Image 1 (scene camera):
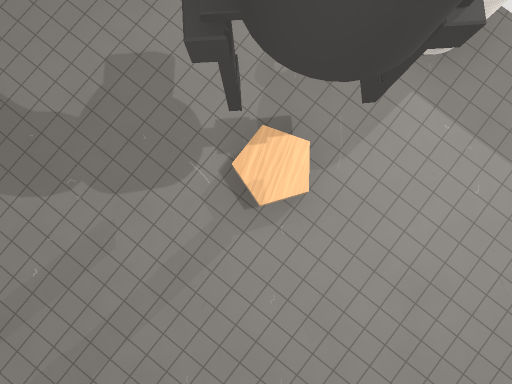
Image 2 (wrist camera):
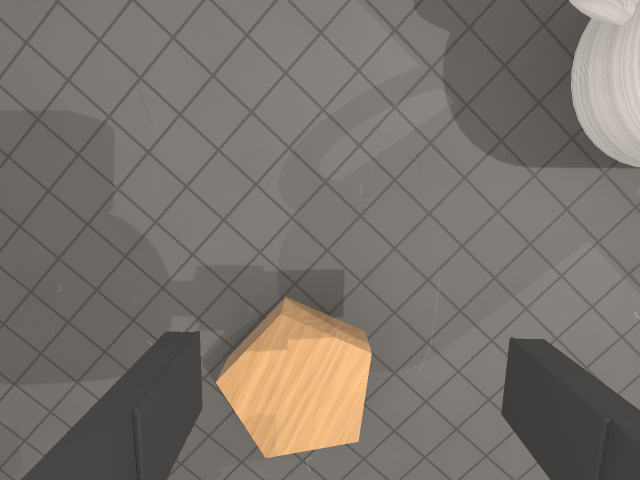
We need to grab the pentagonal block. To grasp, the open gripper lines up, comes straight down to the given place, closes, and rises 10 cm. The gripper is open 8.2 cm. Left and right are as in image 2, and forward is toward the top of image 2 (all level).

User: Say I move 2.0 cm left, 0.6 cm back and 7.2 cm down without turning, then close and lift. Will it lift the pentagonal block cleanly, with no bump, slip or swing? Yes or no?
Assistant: No

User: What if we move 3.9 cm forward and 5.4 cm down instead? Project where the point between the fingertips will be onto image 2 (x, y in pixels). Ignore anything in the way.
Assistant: [343, 210]

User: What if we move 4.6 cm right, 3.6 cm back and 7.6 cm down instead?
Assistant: [435, 361]
